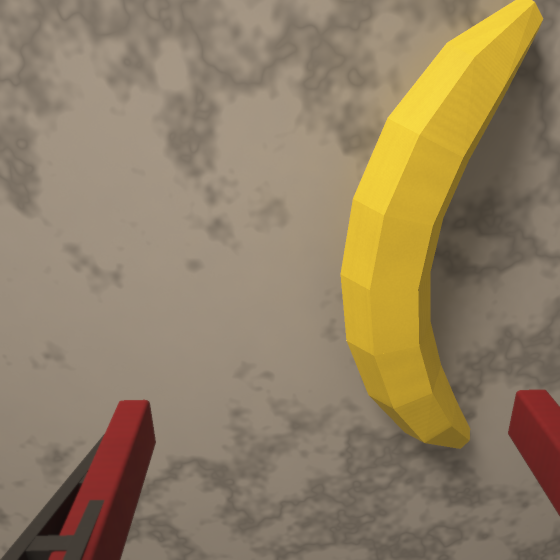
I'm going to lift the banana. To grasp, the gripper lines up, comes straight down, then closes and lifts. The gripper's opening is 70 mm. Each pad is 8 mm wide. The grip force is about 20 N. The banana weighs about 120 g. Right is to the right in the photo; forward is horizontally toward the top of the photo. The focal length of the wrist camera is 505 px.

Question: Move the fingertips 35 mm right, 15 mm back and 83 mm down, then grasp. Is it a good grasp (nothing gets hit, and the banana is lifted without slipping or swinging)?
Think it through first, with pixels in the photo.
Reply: Open fingertips: (306, 301) and (501, 296)
Their height above the table: 37 mm
Way in: clear.
Between the pads: nothing. They close 6 mm short of it.
Answer: No

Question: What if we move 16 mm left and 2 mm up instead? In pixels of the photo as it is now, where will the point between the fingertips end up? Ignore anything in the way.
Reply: (249, 423)
